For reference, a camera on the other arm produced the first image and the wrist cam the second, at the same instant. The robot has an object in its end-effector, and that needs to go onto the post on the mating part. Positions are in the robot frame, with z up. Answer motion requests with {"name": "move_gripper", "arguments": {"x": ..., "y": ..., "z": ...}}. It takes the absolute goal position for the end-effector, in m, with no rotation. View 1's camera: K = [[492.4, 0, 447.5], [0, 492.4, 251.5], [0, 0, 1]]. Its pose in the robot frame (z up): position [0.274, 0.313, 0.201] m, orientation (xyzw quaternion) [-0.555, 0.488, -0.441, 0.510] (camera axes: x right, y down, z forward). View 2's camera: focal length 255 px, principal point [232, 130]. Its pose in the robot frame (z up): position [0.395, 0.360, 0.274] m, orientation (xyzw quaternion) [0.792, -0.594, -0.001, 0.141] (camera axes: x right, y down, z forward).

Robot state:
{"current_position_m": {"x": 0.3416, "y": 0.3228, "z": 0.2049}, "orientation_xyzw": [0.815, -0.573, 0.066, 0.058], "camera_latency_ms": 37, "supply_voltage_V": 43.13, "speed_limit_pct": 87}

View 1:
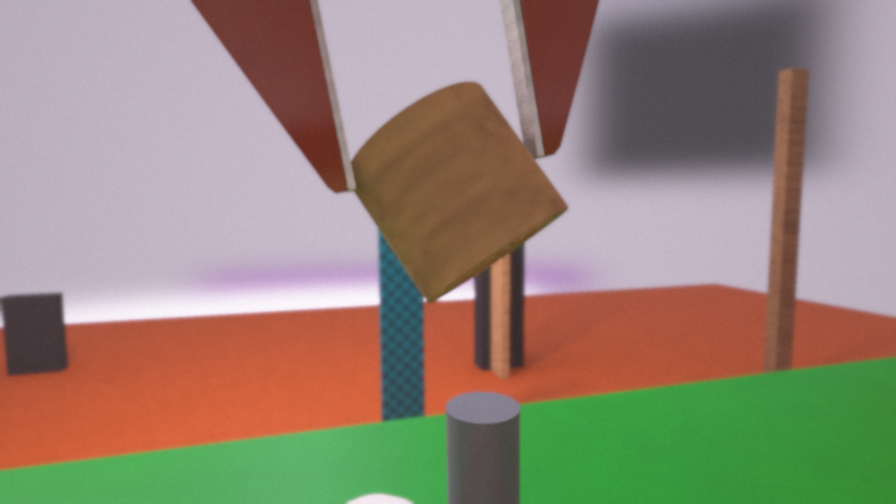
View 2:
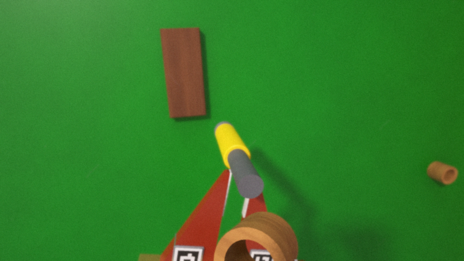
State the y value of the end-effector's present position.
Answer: 0.3228
